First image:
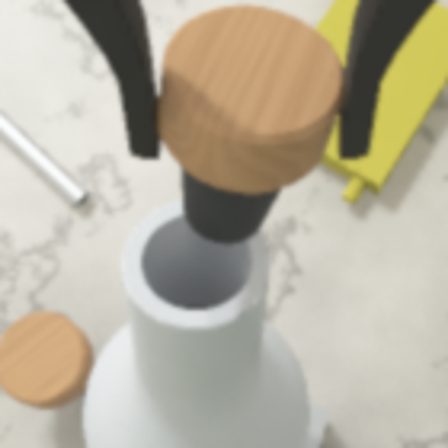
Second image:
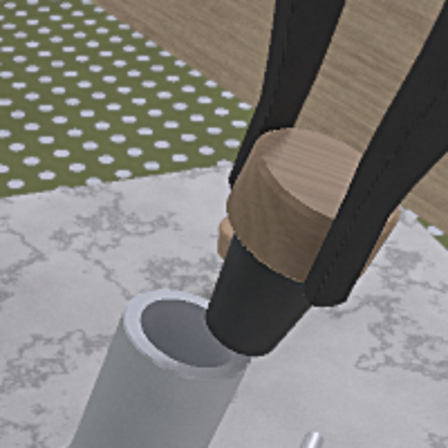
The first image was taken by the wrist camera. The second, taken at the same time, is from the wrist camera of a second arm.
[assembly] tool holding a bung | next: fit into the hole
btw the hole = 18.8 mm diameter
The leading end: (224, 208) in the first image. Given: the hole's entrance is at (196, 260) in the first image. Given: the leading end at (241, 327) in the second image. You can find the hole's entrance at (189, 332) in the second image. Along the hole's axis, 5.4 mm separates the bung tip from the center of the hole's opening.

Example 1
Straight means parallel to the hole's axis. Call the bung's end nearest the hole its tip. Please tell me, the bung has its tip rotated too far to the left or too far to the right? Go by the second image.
Too far to the left.
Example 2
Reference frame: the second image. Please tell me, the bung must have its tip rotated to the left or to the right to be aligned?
To the right.
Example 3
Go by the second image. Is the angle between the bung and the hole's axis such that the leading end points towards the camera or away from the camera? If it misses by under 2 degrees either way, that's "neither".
Away
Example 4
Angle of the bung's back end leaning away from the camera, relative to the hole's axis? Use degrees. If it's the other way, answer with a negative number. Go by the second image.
-5
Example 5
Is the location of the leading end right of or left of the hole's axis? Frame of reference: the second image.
Right
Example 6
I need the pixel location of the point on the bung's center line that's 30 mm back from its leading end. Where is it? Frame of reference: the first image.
(250, 93)
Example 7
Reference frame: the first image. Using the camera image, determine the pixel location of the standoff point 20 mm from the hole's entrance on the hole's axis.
(196, 193)
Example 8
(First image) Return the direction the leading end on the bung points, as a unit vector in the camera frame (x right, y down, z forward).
[-0.14, 0.63, 0.77]
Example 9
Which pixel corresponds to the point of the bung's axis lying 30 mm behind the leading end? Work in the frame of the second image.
(314, 203)
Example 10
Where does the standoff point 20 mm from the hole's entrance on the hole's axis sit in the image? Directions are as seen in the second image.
(227, 246)
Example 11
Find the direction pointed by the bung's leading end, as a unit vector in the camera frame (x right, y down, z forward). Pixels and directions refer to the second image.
[-0.38, 0.71, 0.60]
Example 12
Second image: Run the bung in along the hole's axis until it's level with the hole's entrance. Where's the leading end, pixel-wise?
(230, 349)
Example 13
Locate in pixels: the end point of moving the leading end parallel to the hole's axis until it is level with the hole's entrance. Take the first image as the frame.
(223, 225)
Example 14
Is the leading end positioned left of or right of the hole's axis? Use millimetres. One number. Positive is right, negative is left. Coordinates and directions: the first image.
4.5
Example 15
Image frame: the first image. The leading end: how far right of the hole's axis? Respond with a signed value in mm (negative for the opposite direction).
4.5
